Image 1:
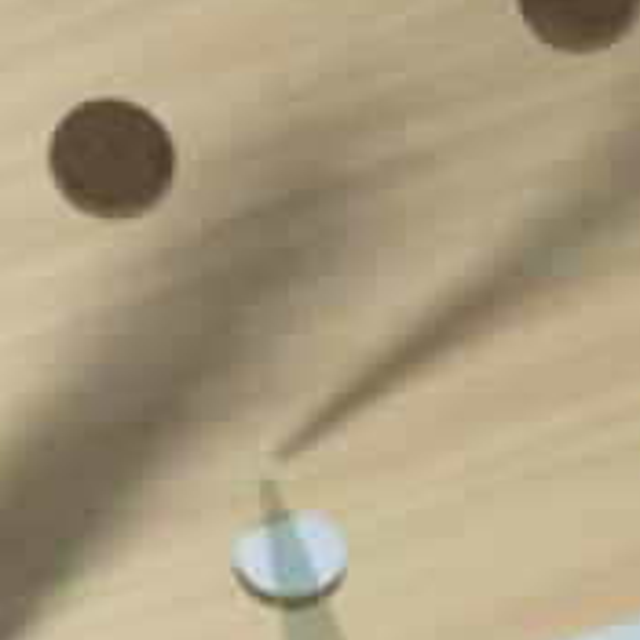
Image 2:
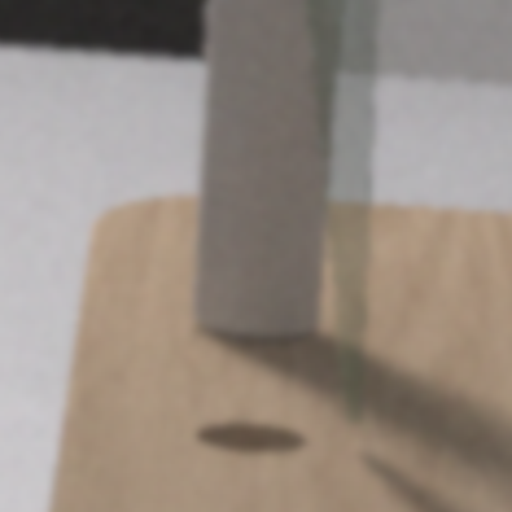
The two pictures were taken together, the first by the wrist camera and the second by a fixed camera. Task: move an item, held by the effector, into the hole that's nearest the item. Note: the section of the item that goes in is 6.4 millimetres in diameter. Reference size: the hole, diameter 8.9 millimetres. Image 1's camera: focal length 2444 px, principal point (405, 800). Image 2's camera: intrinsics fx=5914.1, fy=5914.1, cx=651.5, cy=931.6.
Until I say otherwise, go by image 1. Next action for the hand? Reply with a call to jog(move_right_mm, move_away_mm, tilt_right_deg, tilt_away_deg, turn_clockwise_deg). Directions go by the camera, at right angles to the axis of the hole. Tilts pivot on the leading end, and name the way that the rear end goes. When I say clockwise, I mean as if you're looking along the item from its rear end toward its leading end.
jog(1.9, 7.9, -9, -2, 0)
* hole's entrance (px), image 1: (290, 561)
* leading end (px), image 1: (266, 484)
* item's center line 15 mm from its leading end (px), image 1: (297, 590)
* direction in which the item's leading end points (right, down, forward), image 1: [-0.19, -0.60, 0.78]
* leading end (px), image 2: (354, 421)
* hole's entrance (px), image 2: (251, 438)
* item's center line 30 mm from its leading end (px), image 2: (344, 56)
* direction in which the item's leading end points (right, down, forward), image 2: [0.00, 0.89, 0.46]
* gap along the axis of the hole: 2.2 mm
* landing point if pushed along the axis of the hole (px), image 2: (353, 448)
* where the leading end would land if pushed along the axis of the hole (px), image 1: (266, 470)
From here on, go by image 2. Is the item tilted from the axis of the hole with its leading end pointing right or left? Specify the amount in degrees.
right, 5°
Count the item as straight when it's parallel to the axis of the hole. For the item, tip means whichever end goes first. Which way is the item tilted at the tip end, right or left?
Right
